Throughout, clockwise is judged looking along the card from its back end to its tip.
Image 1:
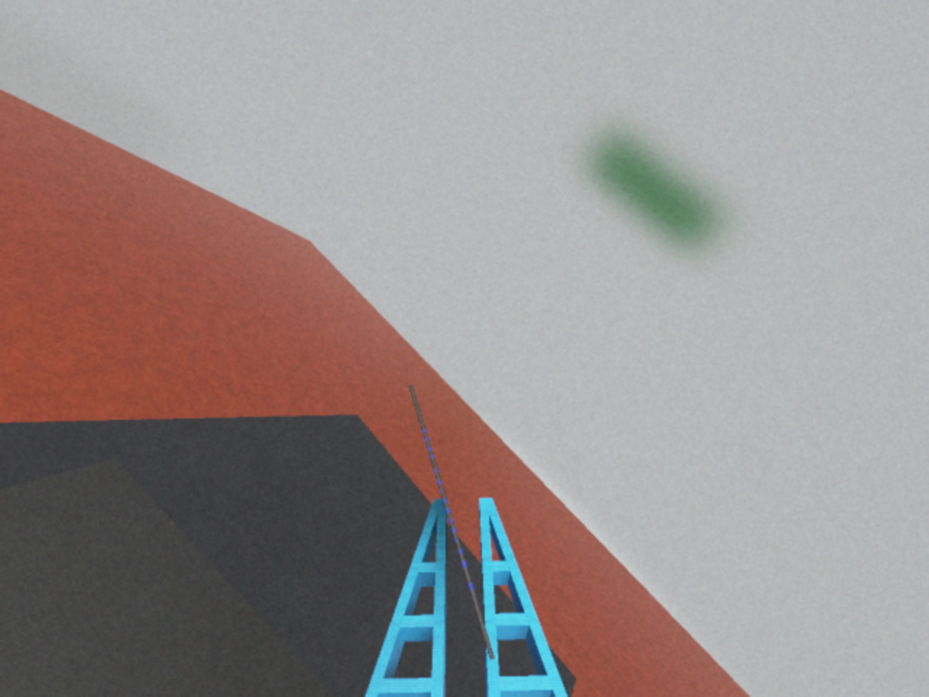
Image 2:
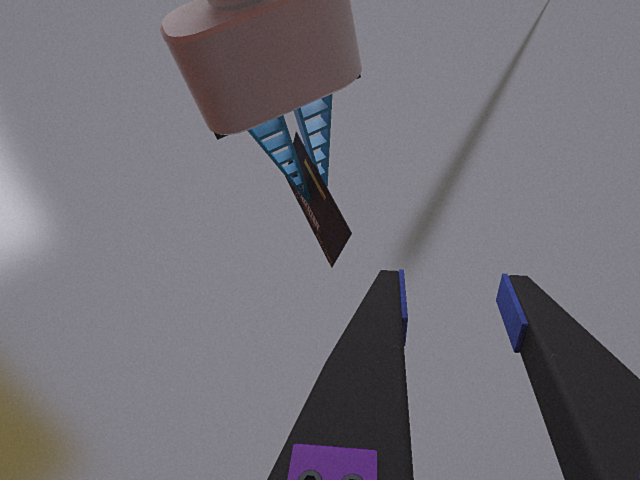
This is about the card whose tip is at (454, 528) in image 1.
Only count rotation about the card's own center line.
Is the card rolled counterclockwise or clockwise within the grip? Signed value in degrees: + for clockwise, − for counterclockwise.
-17
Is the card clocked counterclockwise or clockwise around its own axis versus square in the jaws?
Counterclockwise
